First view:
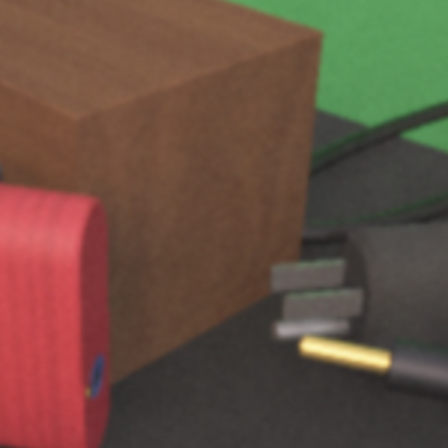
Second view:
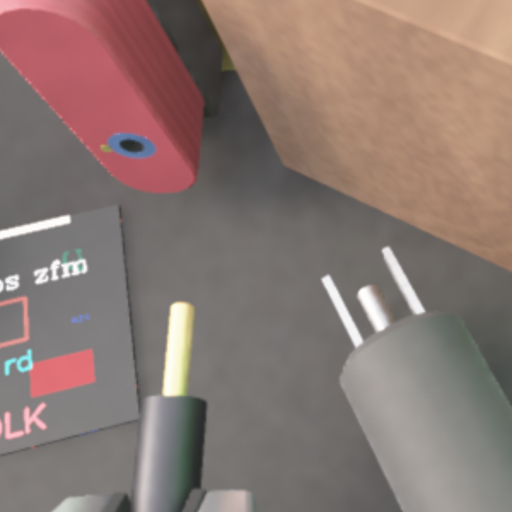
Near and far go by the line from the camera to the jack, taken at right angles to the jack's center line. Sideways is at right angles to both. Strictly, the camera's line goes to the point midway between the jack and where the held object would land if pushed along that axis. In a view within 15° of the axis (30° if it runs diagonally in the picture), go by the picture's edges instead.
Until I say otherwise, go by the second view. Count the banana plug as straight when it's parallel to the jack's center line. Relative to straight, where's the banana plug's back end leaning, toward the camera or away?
It's leaning away from the camera.

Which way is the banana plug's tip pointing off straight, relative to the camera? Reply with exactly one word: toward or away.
toward

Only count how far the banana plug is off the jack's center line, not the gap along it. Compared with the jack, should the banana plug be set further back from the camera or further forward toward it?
Further back

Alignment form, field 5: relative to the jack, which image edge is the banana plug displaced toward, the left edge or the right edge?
Right edge

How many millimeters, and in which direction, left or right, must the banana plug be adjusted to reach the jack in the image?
11.8 mm, left

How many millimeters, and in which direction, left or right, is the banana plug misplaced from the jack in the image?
11.8 mm, right
